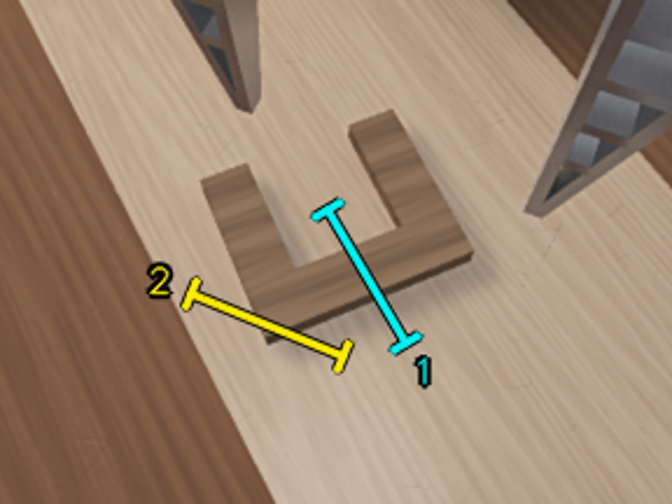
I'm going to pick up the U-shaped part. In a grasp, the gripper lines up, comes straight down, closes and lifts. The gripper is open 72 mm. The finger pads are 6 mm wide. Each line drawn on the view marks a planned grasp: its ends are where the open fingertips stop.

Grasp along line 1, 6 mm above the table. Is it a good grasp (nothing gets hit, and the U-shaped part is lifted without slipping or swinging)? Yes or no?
Yes
